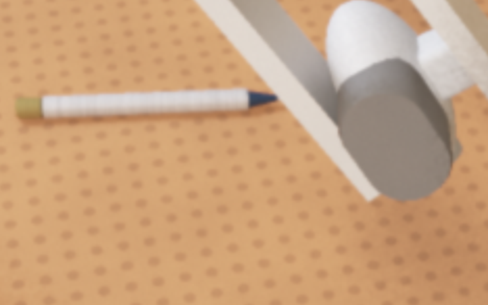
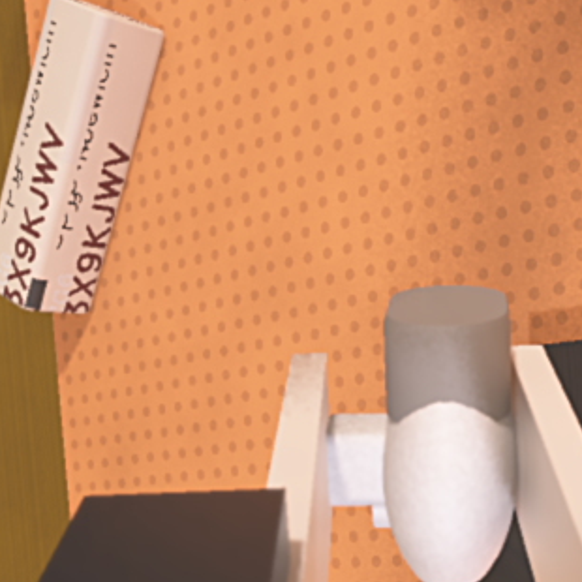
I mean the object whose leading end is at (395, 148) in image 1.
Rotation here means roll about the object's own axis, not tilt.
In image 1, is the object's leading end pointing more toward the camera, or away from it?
Toward
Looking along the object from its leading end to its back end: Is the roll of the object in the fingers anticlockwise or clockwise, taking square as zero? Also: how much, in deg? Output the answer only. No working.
5 deg clockwise
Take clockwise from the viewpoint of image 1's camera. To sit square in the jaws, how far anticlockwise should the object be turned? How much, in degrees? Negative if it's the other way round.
5
